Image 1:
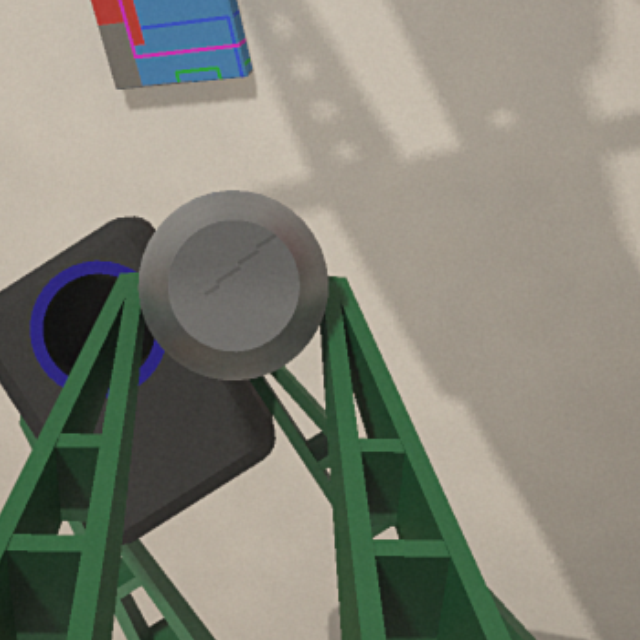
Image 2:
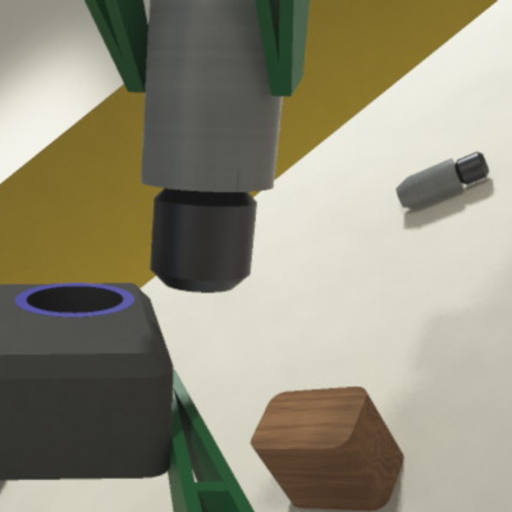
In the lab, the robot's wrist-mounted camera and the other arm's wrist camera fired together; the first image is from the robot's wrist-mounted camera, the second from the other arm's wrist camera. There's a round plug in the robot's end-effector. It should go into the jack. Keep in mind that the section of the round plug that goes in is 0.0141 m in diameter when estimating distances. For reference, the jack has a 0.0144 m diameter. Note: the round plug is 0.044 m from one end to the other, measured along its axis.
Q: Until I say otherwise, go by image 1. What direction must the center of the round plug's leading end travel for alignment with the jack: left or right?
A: left
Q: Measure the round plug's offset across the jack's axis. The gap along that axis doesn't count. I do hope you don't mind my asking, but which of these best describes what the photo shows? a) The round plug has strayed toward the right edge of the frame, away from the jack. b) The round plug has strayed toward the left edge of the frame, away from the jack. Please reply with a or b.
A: a
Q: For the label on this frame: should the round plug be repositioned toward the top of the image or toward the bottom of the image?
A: Bottom
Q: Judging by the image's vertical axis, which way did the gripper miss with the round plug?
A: Up
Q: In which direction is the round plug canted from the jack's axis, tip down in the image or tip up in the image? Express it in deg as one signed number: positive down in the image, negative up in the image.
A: 3
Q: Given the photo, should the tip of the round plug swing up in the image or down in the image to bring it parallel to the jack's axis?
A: up
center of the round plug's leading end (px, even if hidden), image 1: (232, 284)
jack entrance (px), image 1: (99, 329)
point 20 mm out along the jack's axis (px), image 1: (79, 347)
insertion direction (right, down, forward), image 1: [-0.01, -0.07, 1.00]
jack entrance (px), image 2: (74, 299)
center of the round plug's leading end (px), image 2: (198, 285)
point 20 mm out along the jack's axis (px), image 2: (73, 159)
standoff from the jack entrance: 3 mm
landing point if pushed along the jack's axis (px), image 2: (197, 305)
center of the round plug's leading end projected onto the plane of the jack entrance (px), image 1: (232, 282)
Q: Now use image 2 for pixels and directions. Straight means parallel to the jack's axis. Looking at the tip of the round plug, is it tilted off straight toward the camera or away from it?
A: Toward
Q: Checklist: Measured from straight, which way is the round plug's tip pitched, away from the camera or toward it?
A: The tip is pitched 3° toward the camera.
